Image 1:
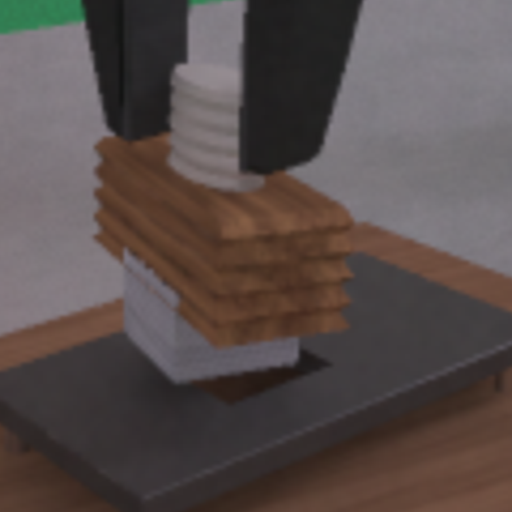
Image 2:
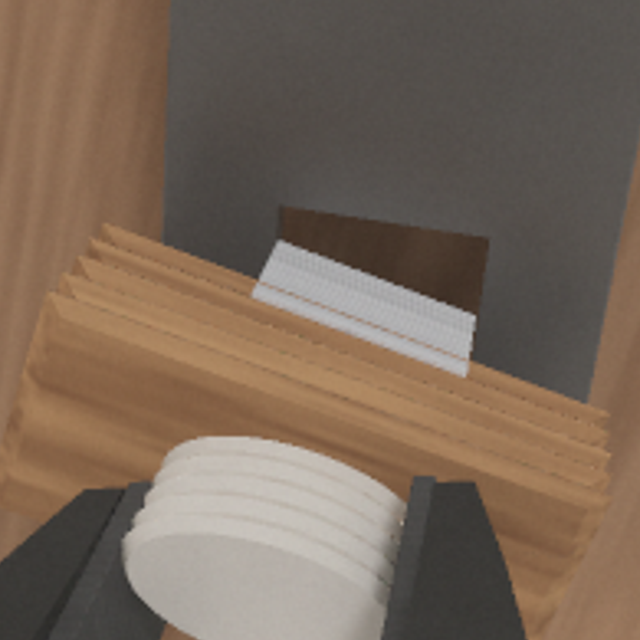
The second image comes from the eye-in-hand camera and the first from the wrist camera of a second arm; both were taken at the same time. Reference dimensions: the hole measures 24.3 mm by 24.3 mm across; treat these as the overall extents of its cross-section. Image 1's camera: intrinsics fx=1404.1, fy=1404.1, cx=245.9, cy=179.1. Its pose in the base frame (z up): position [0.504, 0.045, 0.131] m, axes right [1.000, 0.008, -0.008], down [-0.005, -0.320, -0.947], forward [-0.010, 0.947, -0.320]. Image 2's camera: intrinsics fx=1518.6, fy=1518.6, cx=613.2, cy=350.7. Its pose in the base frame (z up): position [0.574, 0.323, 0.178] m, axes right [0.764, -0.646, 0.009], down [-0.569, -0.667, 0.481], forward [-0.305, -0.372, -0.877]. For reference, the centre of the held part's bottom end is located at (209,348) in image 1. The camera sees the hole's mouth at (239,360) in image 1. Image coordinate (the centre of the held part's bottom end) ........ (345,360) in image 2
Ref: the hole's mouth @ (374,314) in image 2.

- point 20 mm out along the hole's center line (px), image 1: (238,258)
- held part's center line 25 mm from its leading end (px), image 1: (213,217)
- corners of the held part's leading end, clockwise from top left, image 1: (127,334), (238,318), (293,363), (175,383)
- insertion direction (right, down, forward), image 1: [0.01, 0.95, 0.32]
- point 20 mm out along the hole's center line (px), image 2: (350,400)
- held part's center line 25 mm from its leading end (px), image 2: (311,465)
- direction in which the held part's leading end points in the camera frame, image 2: [-0.02, -0.43, 0.90]
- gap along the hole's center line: 3.0 mm
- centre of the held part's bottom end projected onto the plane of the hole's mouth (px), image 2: (349,348)
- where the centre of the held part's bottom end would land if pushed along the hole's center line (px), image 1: (209,364)
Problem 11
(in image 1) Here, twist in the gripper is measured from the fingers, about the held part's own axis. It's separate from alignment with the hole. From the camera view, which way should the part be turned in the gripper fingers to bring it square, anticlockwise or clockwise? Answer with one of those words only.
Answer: anticlockwise
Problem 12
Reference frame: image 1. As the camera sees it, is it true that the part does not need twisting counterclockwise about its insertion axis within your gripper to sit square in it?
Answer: No
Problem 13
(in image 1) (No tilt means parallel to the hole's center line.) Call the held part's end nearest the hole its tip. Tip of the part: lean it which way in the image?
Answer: Right
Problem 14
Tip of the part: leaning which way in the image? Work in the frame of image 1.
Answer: Left
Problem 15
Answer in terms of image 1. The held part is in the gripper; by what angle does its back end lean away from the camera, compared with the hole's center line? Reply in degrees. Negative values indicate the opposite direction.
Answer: +2
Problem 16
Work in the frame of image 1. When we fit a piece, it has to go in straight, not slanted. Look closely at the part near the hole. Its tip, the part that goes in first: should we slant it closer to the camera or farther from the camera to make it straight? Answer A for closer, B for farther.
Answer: B
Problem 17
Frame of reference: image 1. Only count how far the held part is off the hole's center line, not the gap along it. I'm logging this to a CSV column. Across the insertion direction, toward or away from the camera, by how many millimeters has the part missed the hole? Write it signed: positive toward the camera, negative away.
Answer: 1.1
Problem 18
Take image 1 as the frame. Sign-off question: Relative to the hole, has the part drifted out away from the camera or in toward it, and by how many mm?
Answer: In toward the camera, 1.1 mm
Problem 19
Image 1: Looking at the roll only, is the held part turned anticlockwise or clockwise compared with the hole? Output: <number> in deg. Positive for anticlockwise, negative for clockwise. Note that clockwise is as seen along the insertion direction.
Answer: -14
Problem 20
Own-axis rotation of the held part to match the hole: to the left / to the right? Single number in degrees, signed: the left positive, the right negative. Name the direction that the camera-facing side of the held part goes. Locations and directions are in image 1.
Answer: -14
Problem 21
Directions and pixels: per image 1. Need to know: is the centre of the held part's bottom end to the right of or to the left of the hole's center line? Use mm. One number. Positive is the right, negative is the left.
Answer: -5.5
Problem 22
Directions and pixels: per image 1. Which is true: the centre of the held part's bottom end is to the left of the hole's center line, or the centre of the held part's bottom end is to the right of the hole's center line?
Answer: left
